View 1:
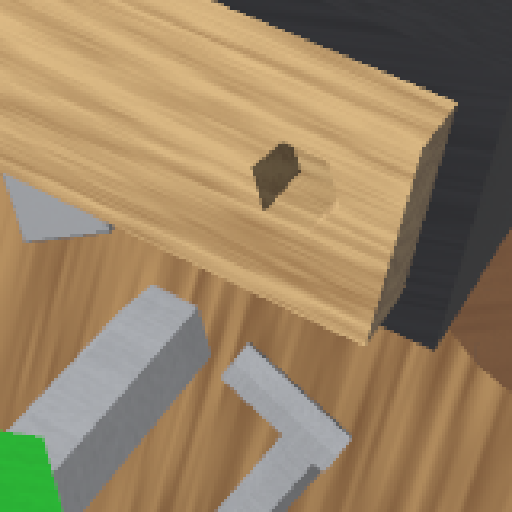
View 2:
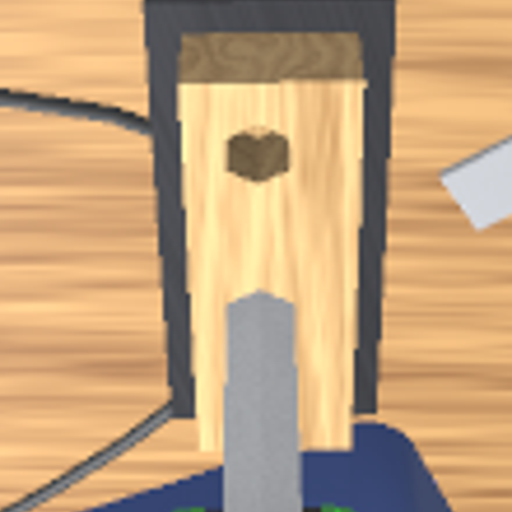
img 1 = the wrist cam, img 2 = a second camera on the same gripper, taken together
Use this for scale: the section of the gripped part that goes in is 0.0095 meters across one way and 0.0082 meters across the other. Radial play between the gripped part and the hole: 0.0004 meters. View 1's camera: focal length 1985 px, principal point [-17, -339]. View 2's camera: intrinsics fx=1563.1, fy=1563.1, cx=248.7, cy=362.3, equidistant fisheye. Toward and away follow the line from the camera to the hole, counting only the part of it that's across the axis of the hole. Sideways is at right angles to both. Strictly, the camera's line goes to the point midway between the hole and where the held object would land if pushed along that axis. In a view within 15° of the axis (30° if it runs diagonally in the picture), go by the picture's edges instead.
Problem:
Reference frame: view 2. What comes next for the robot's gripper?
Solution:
It's lined up and straight, so slide it straight in.
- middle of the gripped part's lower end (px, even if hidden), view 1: [168, 329]
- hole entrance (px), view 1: [295, 187]
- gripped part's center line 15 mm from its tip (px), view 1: [97, 409]
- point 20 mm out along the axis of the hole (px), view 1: [223, 268]
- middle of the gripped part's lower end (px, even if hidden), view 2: [260, 315]
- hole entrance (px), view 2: [257, 154]
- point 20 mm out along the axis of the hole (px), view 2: [259, 246]
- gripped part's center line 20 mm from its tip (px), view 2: [261, 435]
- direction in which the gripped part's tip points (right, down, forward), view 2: [0.00, -0.68, 0.73]
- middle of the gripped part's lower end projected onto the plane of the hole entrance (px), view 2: [258, 155]
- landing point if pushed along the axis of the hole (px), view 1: [294, 186]
